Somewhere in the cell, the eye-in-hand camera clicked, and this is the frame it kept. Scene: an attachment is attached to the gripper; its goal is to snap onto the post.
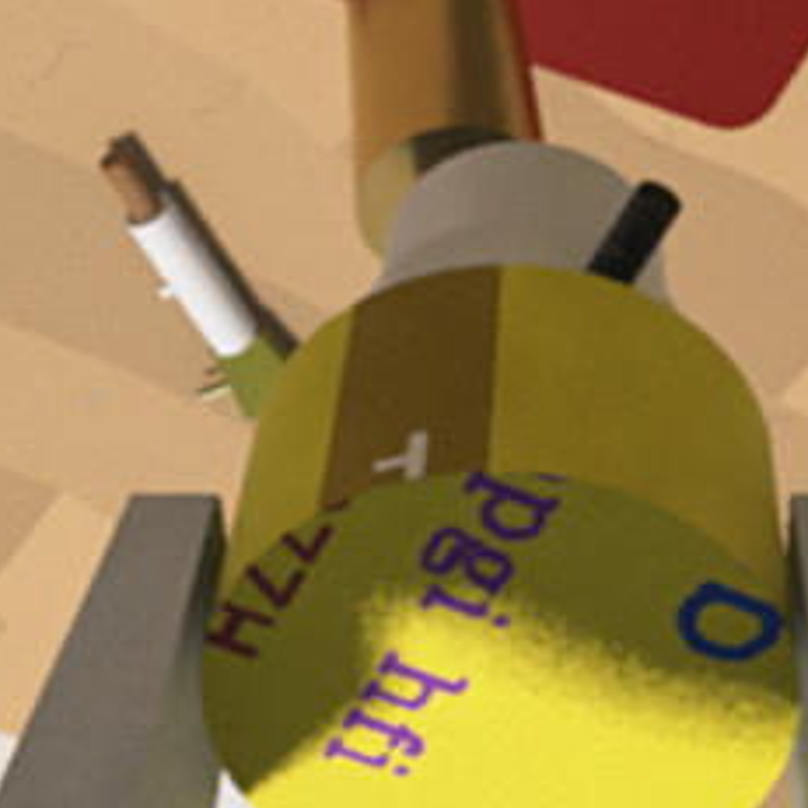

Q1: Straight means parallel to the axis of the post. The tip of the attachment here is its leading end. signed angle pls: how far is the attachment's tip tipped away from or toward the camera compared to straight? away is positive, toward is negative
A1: +6°

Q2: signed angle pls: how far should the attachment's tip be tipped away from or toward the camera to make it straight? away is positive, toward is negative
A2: -6°

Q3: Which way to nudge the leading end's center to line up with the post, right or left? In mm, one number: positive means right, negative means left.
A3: -5.4

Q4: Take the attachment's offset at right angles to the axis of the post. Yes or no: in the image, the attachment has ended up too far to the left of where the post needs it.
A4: No

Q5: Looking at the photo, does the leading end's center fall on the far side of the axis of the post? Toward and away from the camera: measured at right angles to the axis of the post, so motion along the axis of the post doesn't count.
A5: no

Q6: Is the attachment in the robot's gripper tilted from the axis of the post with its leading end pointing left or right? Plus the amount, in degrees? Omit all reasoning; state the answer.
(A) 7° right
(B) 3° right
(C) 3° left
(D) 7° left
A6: A

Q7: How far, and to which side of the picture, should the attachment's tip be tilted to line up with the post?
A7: 7° to the left
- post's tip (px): [455, 206]
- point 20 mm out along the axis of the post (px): [473, 359]
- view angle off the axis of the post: 39°
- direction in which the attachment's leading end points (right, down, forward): [0.00, -0.44, 0.90]
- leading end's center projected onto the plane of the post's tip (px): [512, 176]
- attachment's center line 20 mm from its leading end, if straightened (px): [551, 427]
